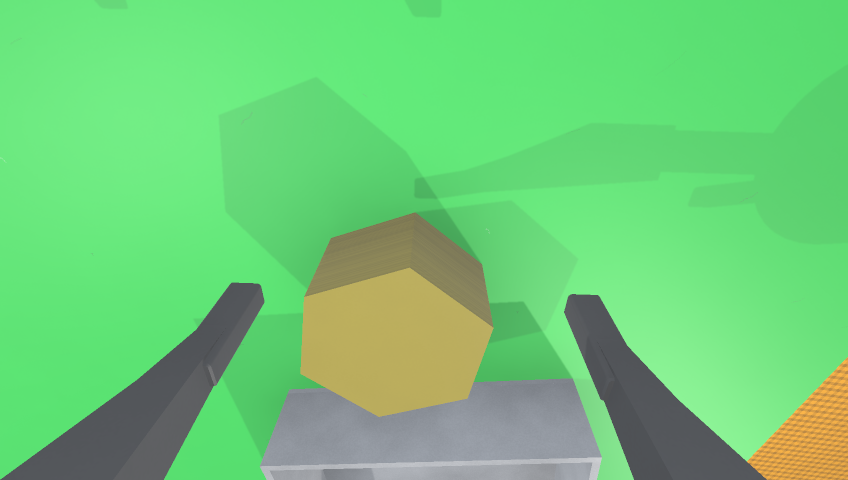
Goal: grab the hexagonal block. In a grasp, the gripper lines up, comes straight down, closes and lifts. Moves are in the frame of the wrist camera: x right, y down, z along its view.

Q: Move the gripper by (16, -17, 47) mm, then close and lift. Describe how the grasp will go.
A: A finger hits the hexagonal block on the way in.

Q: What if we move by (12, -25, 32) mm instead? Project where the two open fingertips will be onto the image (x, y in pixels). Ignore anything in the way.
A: (327, 219) and (568, 227)

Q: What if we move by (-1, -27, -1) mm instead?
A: (259, 206) and (563, 216)

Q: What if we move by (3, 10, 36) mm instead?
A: (307, 305) and (542, 313)

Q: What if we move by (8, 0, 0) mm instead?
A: (289, 293) and (591, 303)

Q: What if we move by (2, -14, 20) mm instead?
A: (291, 247) and (552, 256)

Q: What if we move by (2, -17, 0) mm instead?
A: (269, 238) and (571, 248)

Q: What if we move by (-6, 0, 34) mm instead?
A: (283, 281) and (521, 290)
